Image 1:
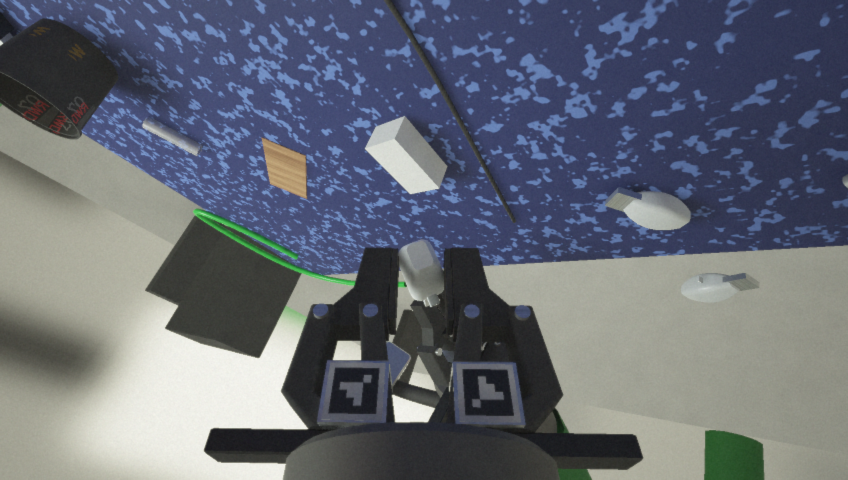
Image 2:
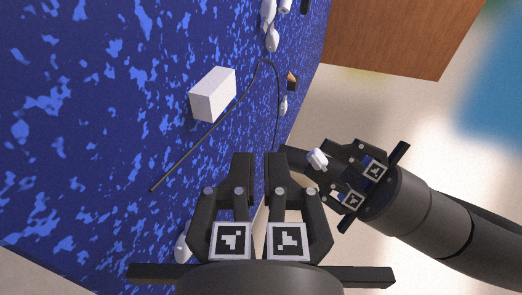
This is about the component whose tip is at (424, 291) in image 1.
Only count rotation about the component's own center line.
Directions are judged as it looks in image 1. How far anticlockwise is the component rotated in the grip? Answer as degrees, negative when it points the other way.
22
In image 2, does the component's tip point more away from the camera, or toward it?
toward
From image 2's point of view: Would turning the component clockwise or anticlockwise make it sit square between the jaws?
anticlockwise
